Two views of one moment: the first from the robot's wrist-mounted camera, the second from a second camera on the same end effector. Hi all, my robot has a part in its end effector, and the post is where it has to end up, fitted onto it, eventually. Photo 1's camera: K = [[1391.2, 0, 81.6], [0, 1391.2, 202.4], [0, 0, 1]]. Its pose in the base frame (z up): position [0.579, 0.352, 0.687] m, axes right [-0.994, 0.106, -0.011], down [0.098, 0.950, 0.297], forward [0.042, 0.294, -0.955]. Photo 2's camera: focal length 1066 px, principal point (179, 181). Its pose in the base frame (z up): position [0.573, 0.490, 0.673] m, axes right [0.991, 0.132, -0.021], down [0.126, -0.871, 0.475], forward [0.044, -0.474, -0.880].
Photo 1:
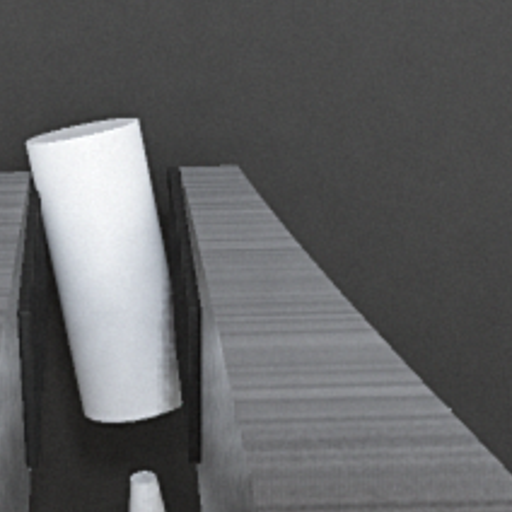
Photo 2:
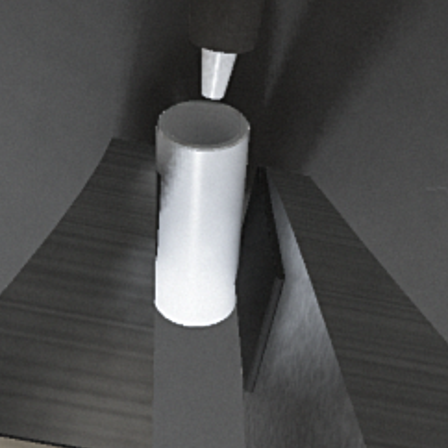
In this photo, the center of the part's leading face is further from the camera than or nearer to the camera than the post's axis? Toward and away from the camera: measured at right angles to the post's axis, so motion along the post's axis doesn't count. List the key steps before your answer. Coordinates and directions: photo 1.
Photo 1: leading end at (138, 403), post at (143, 477)
Photo 2: leading end at (203, 123), post at (212, 94)
Let g be the gap along the axis, d the offset away from photo 1's camera, and s the offset to the right in photo 1
s ≈ 0.4 mm
In photo 1 it looks 8.8 mm out along the axis: 0.88 g + 0.48 d = 8.8
In photo 2 it looks 4.4 mm out along the axis: 0.92 g - 0.4 d + 0.02 s = 4.4
Solving: g = 7.1 mm, d = 5.3 mm
Answer: further
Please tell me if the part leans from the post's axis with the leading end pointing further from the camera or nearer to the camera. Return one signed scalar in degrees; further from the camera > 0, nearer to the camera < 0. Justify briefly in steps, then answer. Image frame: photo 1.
If it were straight, the part would be seen about 64° from end-on
It's seen about 72° from end-on
Its rear end leans 72 - 64 = 8° further from the camera, so its leading end points nearer to the camera
Answer: -8
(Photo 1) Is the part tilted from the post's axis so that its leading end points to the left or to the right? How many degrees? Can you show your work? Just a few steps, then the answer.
Leading end at (138, 403)
30 mm back along its center line: (88, 161)
If it were straight, that would be at (113, 164)
The difference has a component of 25.5 px to the left
At about 8.65 px/mm, that's 25.5 / 8.65 = 2.9 mm
Its rear end leans asin(2.9 / 30) = 6° that way, so its leading end points to the right
Answer: right, 6°
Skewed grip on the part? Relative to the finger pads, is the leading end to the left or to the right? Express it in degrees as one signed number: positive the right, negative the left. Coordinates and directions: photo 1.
10
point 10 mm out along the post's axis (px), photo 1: (135, 401)
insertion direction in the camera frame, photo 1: [0.11, 0.95, 0.29]
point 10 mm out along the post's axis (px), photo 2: (202, 158)
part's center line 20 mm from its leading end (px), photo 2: (198, 231)
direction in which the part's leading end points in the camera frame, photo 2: [0.03, -0.81, -0.59]
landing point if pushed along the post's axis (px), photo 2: (210, 78)
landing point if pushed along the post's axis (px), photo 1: (144, 456)
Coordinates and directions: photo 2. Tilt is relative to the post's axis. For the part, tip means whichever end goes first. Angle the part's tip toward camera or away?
away
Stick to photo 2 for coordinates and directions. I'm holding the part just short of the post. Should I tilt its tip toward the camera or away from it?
Away from the camera.
